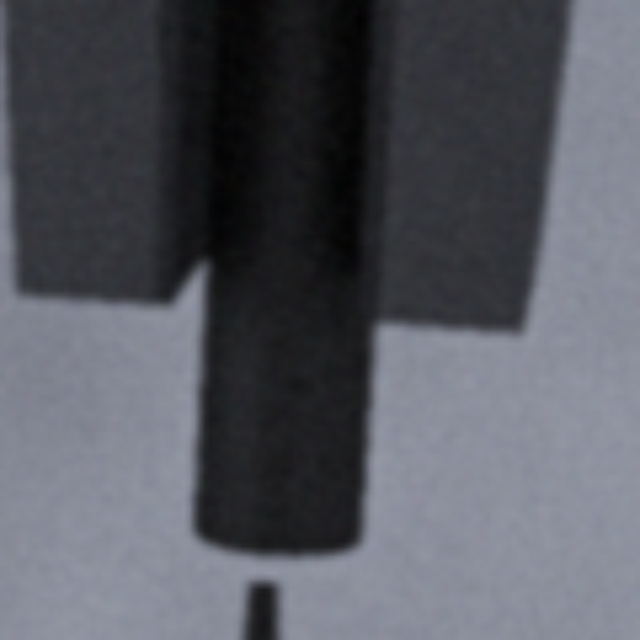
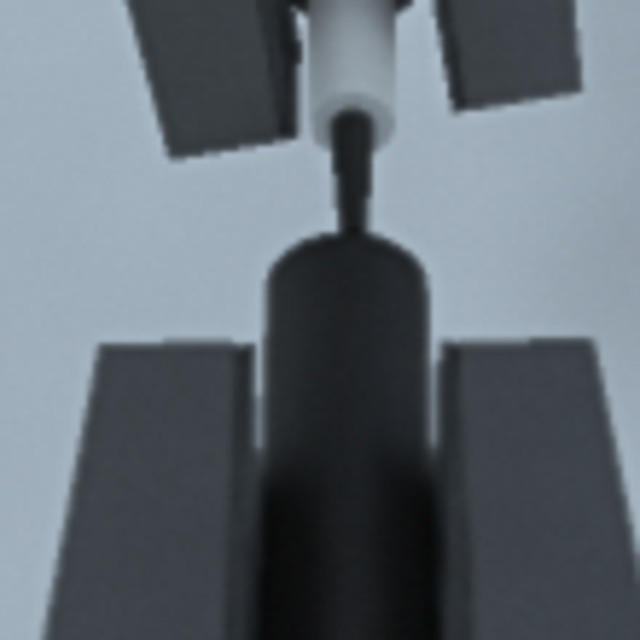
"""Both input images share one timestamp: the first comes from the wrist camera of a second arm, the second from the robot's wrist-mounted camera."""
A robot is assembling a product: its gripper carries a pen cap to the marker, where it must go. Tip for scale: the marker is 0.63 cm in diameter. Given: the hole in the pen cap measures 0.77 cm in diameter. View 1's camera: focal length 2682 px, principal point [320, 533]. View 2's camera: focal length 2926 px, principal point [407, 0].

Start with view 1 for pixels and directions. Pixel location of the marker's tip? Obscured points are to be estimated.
[263, 584]

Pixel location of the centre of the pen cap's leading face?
[277, 538]

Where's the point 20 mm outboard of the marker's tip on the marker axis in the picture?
[282, 253]

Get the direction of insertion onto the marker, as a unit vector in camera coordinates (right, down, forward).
[-0.06, 0.97, 0.23]

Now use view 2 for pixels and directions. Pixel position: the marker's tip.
[353, 237]

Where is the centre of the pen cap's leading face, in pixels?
[346, 287]

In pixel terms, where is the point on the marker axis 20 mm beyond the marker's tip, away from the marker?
[355, 475]

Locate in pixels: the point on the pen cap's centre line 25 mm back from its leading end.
[348, 597]

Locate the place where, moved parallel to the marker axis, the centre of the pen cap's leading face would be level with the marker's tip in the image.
[346, 260]

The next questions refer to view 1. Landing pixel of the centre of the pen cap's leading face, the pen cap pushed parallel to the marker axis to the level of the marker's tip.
[275, 577]

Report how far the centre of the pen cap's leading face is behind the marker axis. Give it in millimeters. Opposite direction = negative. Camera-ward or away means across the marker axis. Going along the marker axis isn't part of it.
1.9

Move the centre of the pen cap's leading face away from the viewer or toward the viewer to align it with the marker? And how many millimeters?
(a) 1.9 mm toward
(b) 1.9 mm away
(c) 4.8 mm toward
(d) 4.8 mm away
a

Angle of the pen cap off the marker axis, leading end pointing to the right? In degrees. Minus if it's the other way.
0.0

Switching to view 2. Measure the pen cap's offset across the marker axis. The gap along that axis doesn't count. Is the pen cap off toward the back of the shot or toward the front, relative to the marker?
Toward the back

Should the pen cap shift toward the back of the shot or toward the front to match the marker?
Toward the front
